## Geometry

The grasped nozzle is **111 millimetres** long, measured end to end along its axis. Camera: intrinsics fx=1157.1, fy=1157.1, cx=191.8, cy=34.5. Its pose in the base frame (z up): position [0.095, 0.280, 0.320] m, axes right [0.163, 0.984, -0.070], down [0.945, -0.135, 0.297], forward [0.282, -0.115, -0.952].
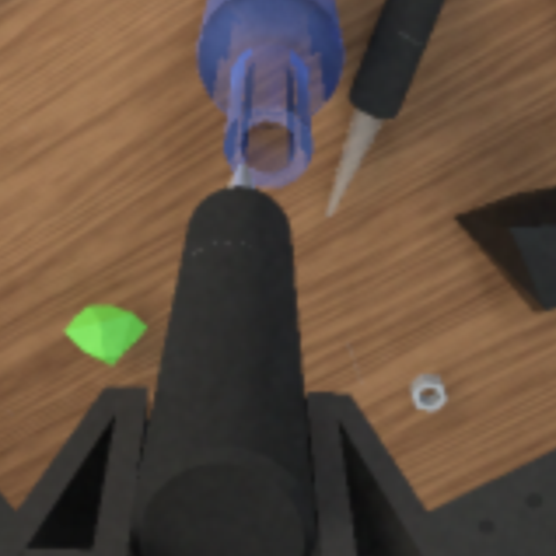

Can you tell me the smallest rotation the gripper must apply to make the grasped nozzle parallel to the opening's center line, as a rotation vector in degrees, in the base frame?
[2, 8, 0]

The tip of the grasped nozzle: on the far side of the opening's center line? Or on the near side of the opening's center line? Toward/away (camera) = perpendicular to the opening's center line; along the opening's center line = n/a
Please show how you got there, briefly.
Leading end at (242, 168), opening at (268, 147)
Gap along the axis ≈ 5.8 mm
Pushed straight in, it lands at (243, 155)
Its miss has a component of 9.7 px to the far side
Scale that way ≈ 5.13 px/mm
Offset = 9.7 / 5.13 = 1.9 mm
Final answer: far side

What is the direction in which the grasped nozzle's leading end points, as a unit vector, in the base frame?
[0.14, -0.03, -0.99]

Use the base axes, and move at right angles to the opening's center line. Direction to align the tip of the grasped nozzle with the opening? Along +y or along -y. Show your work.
Move right ≈ 4.3 mm, along [0.19, 0.98, 0.00]
Move to the far side ≈ -1.9 mm, along [0.98, -0.19, 0.00]
y: 4.3 × 0.98 + -1.9 × -0.19 = 4.6 mm
Final answer: +y

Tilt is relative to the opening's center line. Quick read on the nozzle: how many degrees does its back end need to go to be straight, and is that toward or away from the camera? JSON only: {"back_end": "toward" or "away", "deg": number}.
{"back_end": "away", "deg": 8}

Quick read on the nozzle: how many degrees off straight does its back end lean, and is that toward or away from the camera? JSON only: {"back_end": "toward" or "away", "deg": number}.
{"back_end": "toward", "deg": 8}
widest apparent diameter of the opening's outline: 56 px
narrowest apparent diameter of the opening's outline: 51 px
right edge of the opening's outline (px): (296, 148)
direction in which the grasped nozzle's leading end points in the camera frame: [0.06, -0.16, 0.99]
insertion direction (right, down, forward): [0.07, -0.30, 0.95]
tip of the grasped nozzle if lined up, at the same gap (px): (267, 160)
